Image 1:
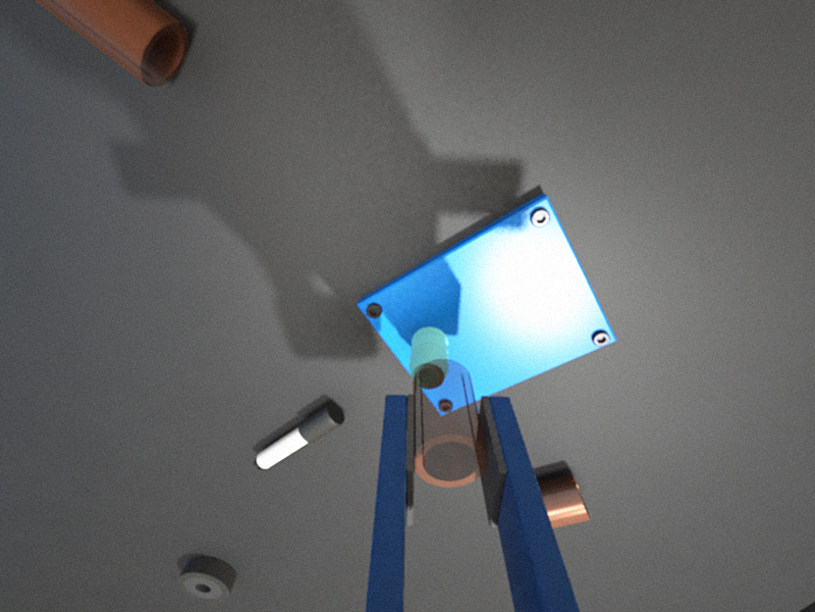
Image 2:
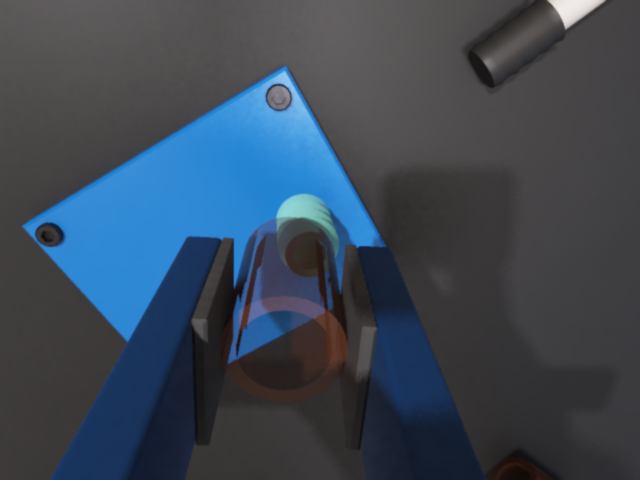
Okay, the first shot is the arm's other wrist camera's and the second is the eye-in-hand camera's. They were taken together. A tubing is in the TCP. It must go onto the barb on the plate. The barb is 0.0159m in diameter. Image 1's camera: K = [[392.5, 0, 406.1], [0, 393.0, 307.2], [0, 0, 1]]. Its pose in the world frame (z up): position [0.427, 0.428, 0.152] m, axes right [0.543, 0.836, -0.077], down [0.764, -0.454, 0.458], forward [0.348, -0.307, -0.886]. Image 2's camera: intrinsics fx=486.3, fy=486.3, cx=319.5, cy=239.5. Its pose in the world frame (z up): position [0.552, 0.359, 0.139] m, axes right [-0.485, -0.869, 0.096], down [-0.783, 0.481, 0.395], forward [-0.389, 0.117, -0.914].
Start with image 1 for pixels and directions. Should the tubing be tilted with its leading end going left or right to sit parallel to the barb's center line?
right
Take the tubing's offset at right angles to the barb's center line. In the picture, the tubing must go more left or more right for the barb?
More left
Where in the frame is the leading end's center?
(442,382)
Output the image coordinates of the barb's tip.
(428,376)
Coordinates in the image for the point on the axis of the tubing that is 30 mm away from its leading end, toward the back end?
(448,443)
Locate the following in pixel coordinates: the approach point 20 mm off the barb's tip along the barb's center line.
(426,413)
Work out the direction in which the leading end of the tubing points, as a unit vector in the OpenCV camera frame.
[0.01, -0.46, 0.89]
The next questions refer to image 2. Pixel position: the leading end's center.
(289,258)
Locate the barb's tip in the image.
(310,254)
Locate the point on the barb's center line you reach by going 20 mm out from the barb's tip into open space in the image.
(317,295)
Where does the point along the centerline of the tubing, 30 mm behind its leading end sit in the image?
(285,328)
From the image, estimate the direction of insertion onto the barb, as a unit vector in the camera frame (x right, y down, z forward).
[-0.10, -0.40, 0.91]
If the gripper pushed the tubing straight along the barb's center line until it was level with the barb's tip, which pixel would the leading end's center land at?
(288,253)
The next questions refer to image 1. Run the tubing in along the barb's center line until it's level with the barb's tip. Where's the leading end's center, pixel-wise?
(442,377)
